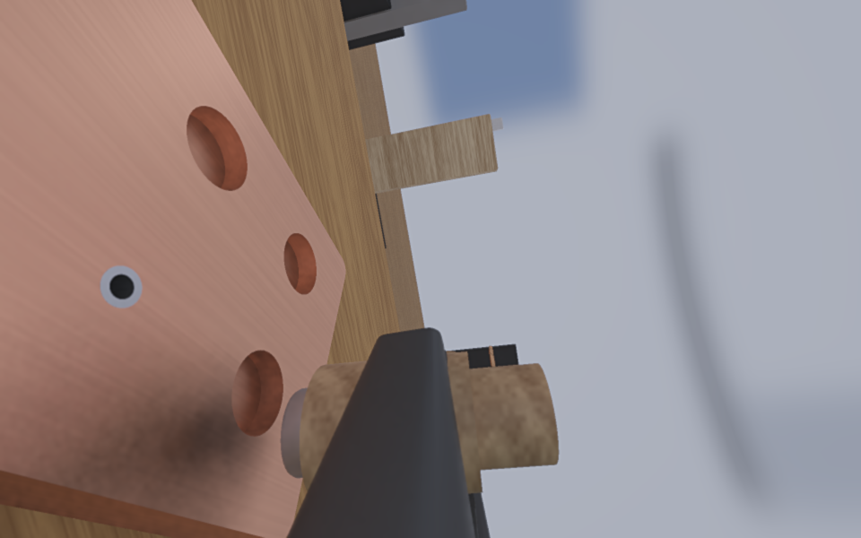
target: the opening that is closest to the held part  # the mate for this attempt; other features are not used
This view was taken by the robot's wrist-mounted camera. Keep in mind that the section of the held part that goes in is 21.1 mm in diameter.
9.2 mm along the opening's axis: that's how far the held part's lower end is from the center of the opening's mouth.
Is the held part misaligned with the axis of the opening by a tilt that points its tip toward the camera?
Yes
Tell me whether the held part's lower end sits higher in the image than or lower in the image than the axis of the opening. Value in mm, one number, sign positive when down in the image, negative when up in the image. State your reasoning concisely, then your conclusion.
Tip at [298, 431], opening at [260, 391]
Gap along the axis ≈ 9.2 mm
Pushed straight in, it lands at [266, 433]
Its miss has a component of 43.1 px down in the image
Scale that way ≈ 4.11 px/mm
Offset = 43.1 / 4.11 = 10.5 mm
Answer: 10.5
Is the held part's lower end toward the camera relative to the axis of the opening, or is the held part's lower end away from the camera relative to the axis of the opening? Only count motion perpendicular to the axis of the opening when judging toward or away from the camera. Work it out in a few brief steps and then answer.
Tip at [298, 431], opening at [260, 391]
Gap along the axis ≈ 9.2 mm
Pushed straight in, it lands at [266, 433]
Its miss has a component of 9.6 px away from the camera
Scale that way ≈ 2.35 px/mm
Offset = 9.6 / 2.35 = 4.1 mm
Answer: Away
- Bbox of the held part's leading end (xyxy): [280, 390, 313, 475]
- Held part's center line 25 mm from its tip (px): [394, 423]
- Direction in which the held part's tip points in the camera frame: [-0.99, 0.11, 0.07]
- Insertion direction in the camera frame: [-0.98, 0.14, 0.17]
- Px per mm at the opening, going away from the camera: 2.4
